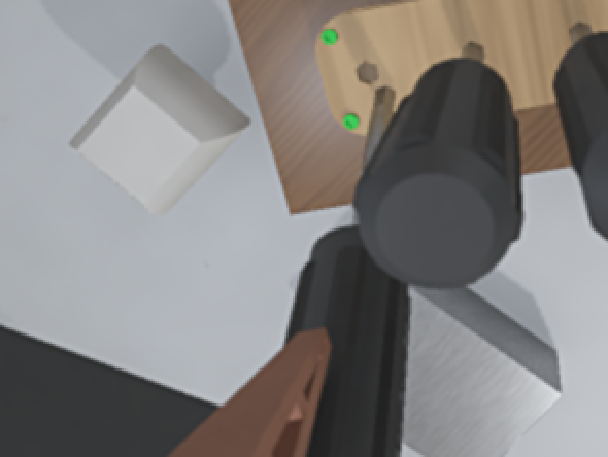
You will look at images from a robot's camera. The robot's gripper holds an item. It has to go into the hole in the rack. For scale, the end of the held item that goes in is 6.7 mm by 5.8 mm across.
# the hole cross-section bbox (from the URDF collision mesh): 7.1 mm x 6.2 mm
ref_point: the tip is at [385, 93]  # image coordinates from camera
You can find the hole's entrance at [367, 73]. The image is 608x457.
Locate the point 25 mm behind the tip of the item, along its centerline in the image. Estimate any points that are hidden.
[377, 148]
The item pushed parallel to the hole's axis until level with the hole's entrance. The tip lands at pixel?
[386, 92]
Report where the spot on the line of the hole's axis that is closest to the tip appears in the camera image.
[366, 73]
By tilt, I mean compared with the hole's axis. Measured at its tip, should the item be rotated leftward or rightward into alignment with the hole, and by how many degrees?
Rightward, 3°
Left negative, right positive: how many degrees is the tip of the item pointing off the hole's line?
-3°
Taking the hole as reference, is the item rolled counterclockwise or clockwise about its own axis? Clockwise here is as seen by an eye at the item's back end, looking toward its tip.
clockwise
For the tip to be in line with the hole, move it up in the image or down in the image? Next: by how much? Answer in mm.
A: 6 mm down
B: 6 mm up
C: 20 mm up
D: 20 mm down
B
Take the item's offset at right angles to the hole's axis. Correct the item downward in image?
No
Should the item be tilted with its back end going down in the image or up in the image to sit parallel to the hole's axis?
up
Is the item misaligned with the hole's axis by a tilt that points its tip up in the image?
yes
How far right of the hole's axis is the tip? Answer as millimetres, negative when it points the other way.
+5
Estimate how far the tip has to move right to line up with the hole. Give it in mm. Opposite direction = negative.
-5
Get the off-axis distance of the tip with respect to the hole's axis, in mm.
8
